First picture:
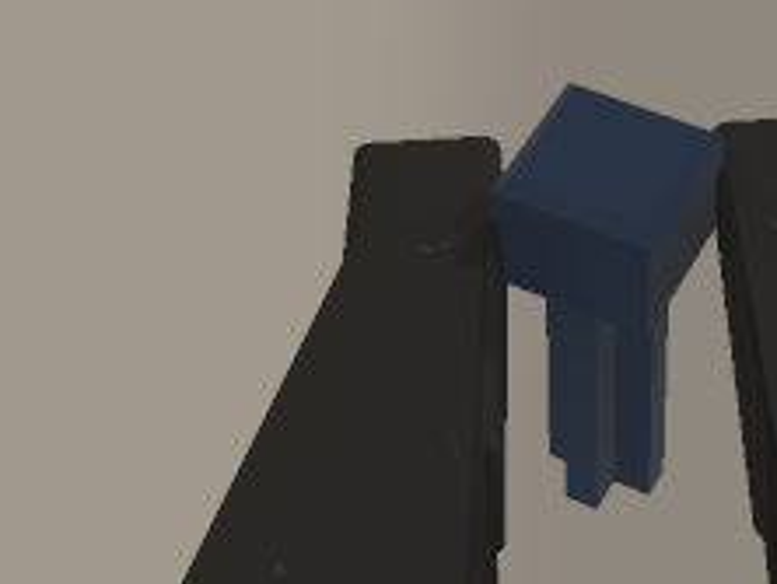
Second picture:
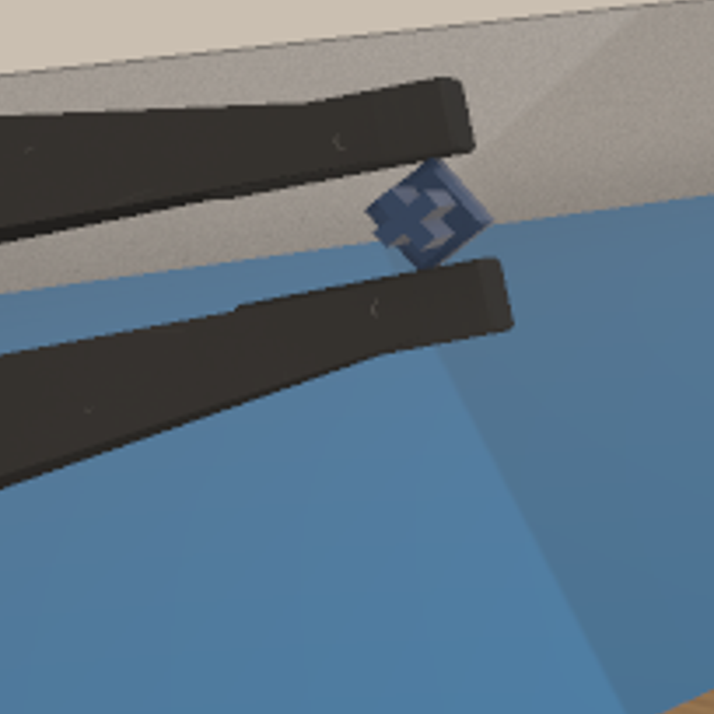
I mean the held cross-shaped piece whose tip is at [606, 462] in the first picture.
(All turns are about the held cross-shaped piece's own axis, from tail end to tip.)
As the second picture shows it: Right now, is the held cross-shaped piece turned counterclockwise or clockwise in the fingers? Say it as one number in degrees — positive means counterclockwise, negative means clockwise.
29

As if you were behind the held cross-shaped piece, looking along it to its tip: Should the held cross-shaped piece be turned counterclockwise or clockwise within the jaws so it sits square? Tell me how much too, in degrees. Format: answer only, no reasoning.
counterclockwise, 29°

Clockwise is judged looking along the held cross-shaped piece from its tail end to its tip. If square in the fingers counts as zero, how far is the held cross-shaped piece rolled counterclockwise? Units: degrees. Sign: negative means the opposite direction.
-29
